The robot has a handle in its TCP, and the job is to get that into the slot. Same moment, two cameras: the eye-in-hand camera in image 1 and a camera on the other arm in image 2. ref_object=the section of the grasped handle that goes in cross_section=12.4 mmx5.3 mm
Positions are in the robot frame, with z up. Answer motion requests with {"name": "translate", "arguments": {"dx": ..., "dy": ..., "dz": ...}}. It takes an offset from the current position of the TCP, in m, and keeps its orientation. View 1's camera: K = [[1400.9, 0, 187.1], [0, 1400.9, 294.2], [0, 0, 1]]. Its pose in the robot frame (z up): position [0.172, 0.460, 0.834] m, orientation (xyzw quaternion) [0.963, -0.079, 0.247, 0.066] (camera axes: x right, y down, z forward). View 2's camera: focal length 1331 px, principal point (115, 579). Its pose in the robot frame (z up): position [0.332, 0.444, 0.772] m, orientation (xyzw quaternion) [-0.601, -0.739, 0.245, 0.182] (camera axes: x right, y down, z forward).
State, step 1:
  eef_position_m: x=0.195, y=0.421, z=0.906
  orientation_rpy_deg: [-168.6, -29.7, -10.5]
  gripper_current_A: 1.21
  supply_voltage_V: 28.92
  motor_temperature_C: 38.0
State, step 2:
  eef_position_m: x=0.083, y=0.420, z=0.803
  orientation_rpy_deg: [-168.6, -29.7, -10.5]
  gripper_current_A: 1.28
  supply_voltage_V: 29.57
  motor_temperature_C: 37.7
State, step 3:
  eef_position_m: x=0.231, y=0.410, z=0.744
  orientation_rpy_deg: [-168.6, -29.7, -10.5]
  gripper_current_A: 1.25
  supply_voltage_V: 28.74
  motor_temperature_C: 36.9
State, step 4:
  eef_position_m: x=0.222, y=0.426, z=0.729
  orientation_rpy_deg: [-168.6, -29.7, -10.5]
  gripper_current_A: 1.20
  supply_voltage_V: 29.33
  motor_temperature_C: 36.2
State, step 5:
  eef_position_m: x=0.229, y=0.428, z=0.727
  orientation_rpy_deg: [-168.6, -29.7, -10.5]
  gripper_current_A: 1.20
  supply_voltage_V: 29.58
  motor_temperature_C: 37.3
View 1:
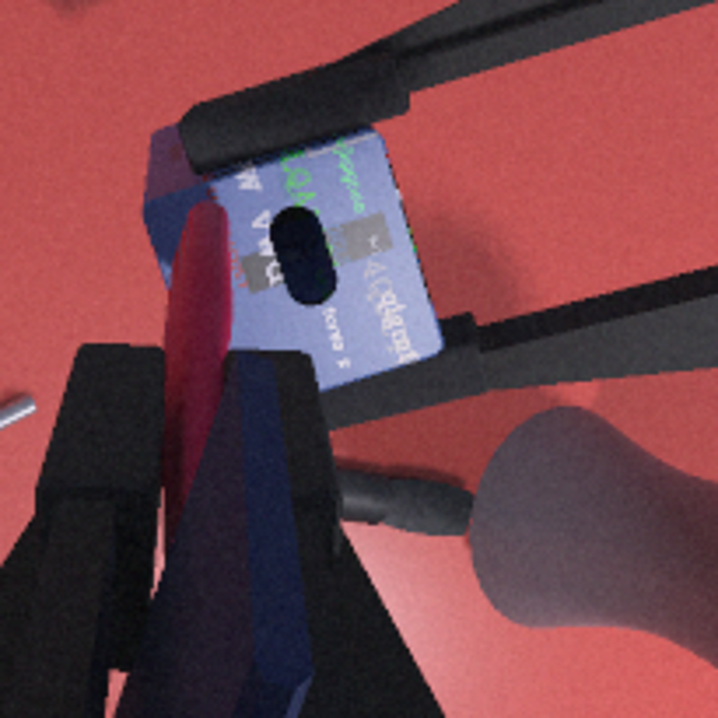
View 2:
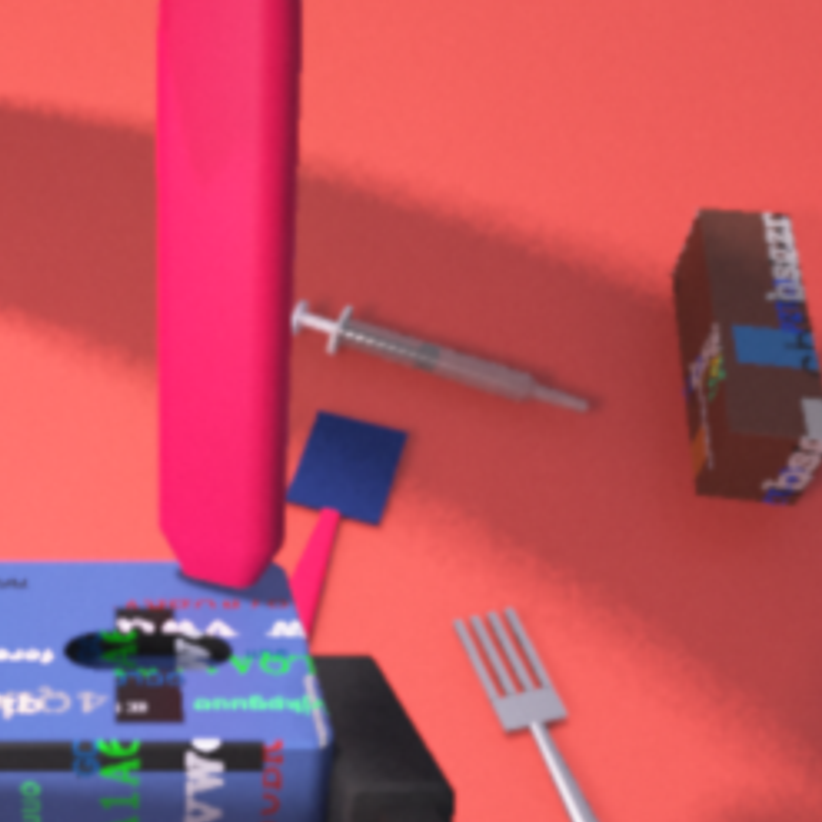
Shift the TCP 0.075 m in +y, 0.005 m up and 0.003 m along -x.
{"name": "translate", "arguments": {"dx": -0.003, "dy": 0.075, "dz": 0.005}}

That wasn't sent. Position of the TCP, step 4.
x=0.222, y=0.426, z=0.729
